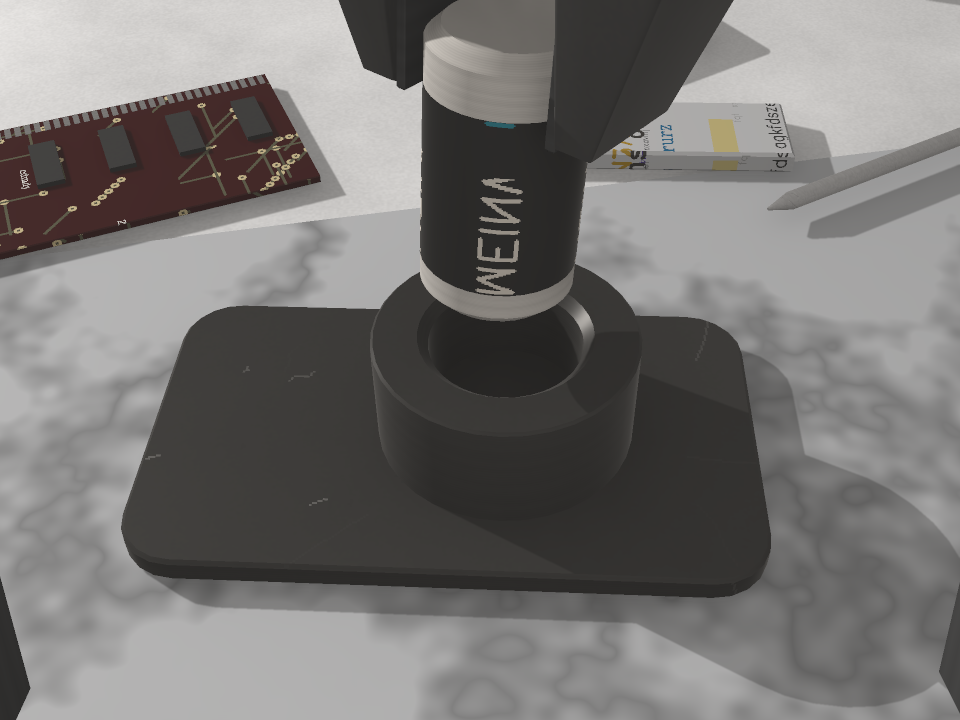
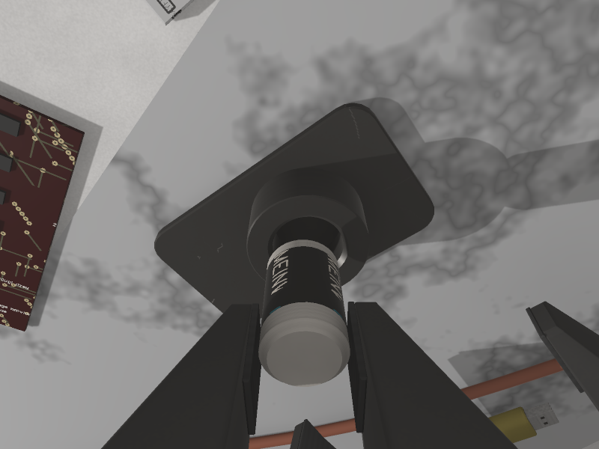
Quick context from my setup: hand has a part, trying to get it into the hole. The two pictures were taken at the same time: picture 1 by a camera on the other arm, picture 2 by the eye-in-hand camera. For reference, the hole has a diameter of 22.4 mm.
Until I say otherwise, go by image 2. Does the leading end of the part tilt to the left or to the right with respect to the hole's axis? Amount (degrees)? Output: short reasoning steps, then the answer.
Leading end at (302, 266)
30 mm back along its center line: (304, 335)
If it were straight, that would be at (303, 344)
The difference has a component of 0.5 px to the right
At about 4.11 px/mm, that's 0.5 / 4.11 = 0.1 mm
Its rear end leans asin(0.1 / 30) = 0° that way
Answer: 0°

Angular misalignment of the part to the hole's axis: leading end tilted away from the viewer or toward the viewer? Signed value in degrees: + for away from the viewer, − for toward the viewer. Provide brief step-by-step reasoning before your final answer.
Leading end at (302, 266)
30 mm back along its center line: (304, 335)
If it were straight, that would be at (303, 344)
The difference has a component of 7.7 px toward the viewer
At about 2.85 px/mm, that's 7.7 / 2.85 = 2.7 mm
Its rear end leans asin(2.7 / 30) = 5° that way, so its leading end points away from the viewer
Answer: +5
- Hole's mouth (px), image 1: (505, 333)
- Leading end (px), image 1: (495, 283)
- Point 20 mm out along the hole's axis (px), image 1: (506, 221)
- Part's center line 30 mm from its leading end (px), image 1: (509, 84)
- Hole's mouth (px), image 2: (308, 249)
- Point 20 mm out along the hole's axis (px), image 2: (309, 292)
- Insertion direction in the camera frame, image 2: [-0.01, -0.55, 0.83]
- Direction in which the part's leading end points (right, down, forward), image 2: [-0.01, -0.48, 0.88]
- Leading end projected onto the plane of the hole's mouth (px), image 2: (302, 249)
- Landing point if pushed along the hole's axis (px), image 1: (495, 328)

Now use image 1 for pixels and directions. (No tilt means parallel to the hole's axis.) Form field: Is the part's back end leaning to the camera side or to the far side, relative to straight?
The back end leans 4° to the far side.

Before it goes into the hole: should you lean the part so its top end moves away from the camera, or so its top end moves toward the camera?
toward
